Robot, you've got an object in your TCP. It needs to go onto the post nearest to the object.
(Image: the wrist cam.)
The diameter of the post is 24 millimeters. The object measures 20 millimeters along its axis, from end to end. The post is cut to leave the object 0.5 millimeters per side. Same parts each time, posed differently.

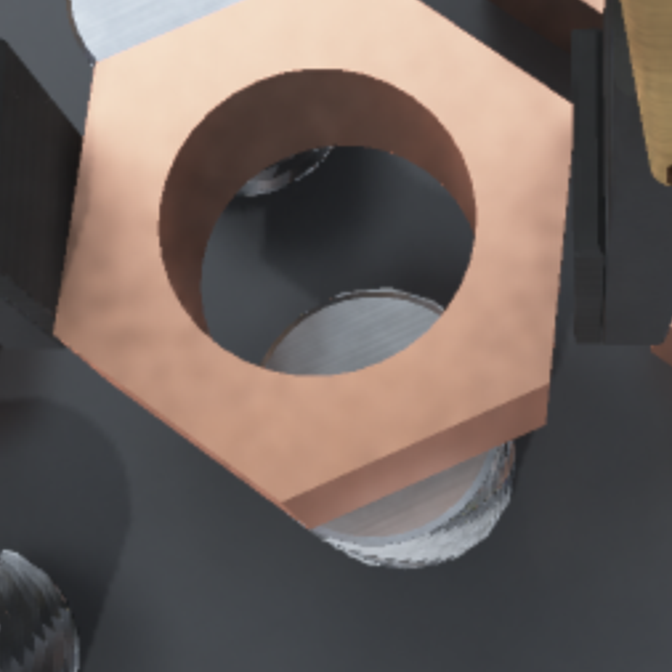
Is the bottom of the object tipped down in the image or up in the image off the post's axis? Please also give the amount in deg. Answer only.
2° down
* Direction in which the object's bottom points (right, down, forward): [0.03, 0.22, 0.97]

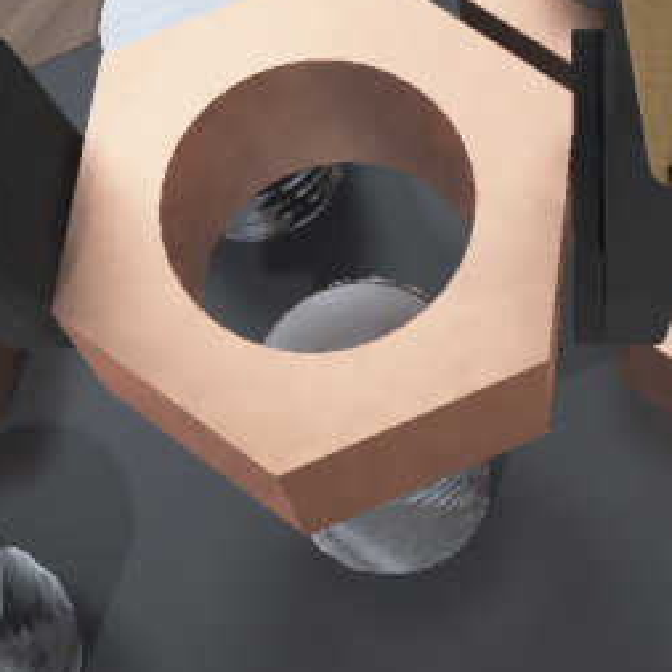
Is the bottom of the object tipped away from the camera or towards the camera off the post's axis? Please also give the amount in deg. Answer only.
0°
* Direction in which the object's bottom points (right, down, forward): [0.04, 0.34, 0.94]

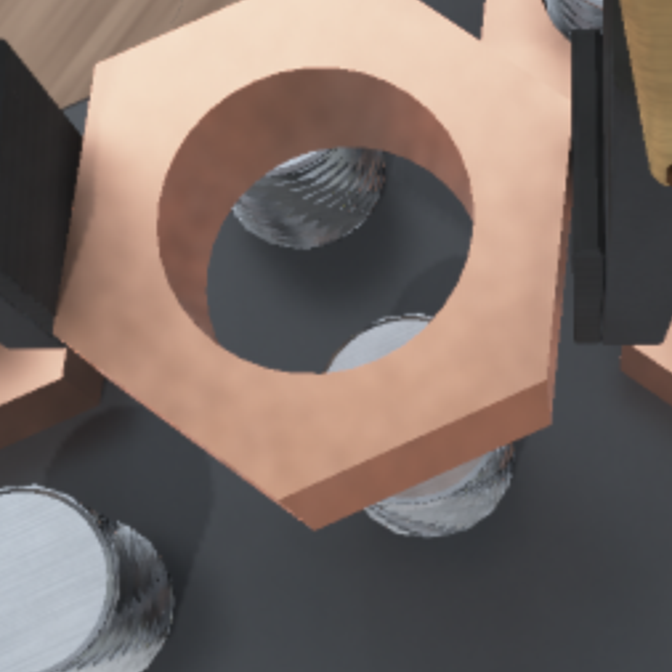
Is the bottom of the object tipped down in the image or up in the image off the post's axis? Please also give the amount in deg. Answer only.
0°
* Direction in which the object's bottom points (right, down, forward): [0.06, 0.24, 0.97]

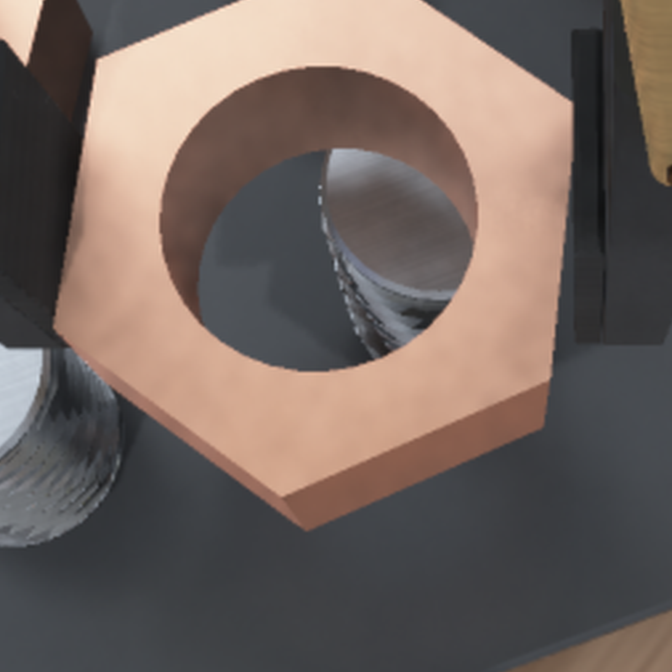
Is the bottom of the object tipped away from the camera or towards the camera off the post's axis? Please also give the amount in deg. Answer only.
2° away
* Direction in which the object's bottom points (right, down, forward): [0.02, 0.25, 0.97]
